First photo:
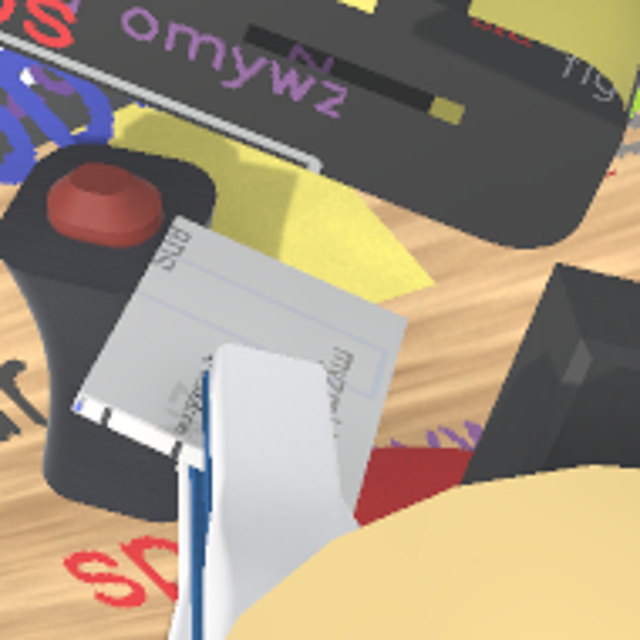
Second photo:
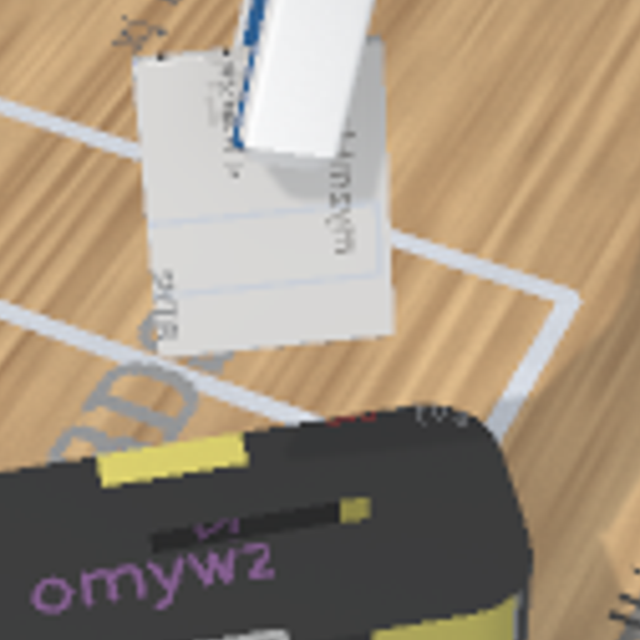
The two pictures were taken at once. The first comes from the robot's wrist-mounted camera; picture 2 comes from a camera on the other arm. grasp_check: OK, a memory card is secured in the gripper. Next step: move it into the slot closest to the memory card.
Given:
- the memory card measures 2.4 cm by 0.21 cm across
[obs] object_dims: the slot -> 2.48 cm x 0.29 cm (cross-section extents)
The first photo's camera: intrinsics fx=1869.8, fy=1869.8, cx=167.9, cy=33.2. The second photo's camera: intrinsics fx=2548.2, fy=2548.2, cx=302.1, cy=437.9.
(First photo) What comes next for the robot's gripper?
Swing the memory card's rear end 19° to the far side, pivoting on its leading end. Roll it 4° counterclockwise, as seen from its rear end. Move the memory card 2.5 mm left. Then guide it straight in.
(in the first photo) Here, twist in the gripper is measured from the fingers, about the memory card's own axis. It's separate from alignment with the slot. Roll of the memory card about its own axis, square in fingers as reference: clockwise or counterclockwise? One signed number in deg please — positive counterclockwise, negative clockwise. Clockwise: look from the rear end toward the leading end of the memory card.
-4
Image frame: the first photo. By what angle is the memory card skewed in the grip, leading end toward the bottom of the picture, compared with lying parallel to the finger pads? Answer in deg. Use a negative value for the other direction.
0
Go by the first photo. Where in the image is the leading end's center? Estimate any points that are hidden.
[288, 274]
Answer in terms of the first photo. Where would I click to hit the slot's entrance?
[352, 73]
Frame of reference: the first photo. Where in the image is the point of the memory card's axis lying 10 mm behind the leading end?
[266, 326]
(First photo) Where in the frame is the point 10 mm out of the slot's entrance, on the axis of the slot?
[324, 134]
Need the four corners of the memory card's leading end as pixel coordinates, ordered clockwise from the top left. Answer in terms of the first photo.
[178, 214], [408, 317], [400, 334], [170, 231]
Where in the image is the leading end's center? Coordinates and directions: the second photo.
[276, 343]
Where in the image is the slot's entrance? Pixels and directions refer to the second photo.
[262, 525]
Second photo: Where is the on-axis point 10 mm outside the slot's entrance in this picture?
[259, 467]
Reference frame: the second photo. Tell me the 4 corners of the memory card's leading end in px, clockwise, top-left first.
[158, 350], [391, 326], [394, 336], [159, 360]
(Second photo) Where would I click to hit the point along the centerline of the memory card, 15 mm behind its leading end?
[267, 209]
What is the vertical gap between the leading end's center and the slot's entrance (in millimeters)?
29.1 mm
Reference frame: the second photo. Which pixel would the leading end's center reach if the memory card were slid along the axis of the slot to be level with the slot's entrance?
[283, 520]
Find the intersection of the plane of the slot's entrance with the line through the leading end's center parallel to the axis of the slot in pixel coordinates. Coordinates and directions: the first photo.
[374, 81]
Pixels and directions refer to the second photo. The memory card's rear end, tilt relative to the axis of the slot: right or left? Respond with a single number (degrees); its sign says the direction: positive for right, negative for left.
-1
